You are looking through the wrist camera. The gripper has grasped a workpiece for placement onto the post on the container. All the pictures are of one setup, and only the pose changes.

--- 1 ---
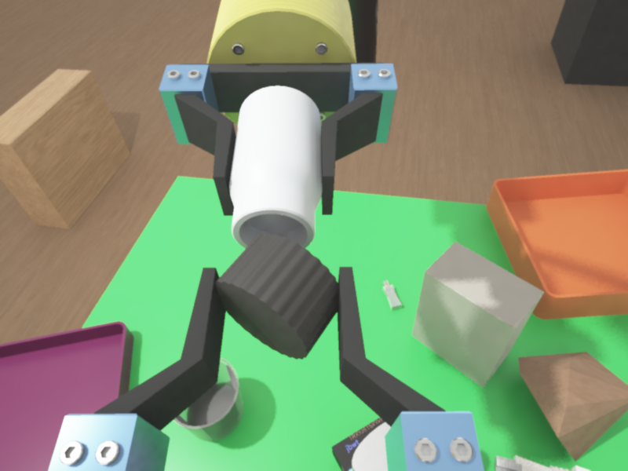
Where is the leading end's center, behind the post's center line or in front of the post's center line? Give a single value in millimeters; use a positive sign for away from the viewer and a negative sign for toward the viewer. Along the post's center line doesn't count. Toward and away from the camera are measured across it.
+5
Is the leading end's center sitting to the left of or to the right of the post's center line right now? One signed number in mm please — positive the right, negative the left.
+8
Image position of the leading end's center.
(297, 273)
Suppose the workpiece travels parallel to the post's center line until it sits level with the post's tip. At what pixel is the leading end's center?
(297, 243)

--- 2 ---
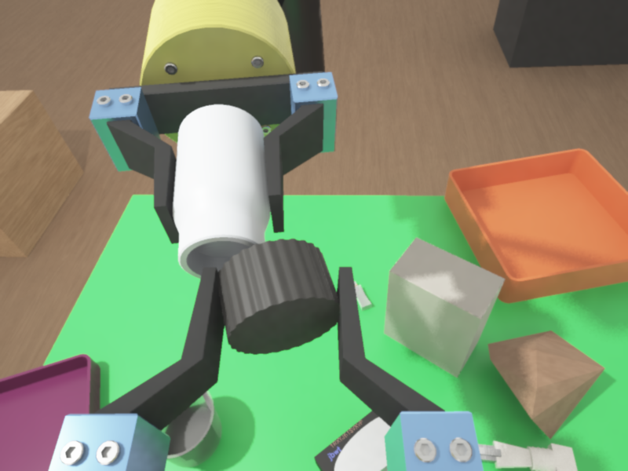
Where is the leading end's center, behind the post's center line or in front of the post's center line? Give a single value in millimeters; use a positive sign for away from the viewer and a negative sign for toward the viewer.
+3
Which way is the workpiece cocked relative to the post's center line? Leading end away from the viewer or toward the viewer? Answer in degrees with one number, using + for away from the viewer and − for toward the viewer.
+1
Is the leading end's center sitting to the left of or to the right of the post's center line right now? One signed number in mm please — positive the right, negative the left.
+15
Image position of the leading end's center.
(271, 271)
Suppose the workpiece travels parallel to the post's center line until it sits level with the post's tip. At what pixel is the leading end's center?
(270, 263)
